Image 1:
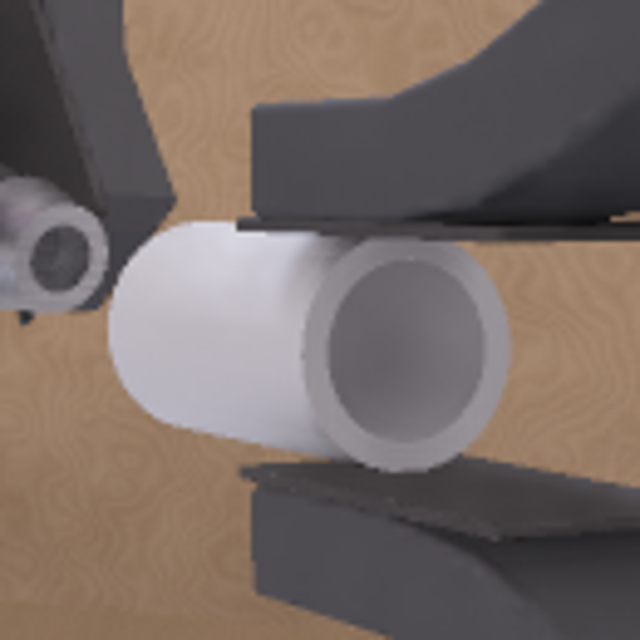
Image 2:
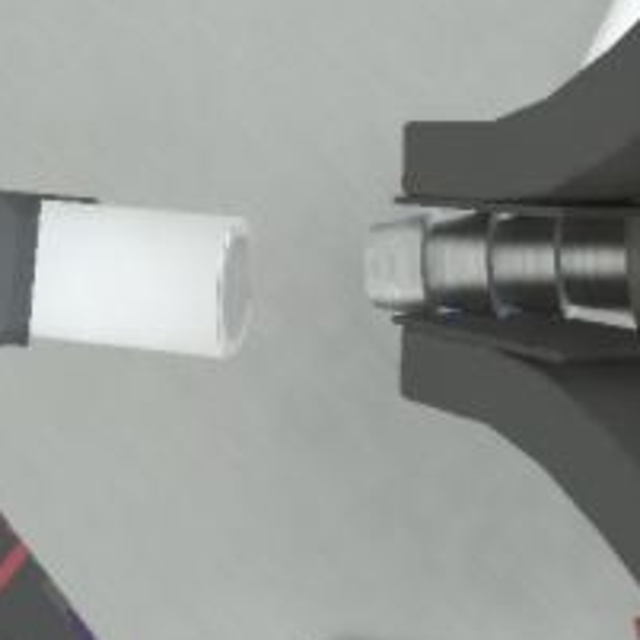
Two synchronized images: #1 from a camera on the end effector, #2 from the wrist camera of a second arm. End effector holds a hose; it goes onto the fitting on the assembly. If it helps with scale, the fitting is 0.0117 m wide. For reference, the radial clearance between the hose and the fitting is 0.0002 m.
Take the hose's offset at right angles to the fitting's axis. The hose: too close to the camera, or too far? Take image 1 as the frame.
Too far
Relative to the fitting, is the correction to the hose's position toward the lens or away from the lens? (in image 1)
Toward the lens
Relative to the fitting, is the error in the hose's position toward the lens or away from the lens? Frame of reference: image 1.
Away from the lens
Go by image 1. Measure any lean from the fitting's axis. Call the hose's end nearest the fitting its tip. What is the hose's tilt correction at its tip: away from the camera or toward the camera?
The tip needs 10° toward the camera.
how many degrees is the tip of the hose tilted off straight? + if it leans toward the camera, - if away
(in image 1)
-10°
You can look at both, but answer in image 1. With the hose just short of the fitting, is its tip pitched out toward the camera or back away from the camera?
Back away from the camera
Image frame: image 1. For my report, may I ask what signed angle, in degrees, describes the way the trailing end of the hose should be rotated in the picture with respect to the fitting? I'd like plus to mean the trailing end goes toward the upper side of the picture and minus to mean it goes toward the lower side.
-7°
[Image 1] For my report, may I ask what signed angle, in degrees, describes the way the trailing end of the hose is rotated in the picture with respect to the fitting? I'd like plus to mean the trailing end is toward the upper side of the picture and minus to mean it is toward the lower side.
+7°
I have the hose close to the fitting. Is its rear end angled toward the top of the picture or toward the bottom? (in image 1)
Top
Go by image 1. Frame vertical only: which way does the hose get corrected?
Toward the top
